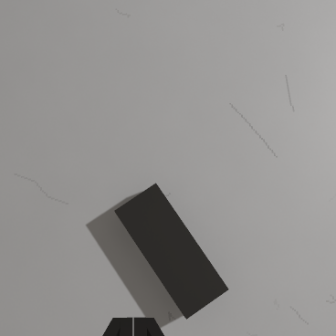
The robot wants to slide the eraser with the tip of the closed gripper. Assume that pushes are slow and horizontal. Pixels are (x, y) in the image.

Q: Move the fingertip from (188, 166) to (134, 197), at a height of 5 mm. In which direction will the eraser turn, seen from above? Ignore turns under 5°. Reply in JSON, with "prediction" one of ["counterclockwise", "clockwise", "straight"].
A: {"prediction": "counterclockwise"}
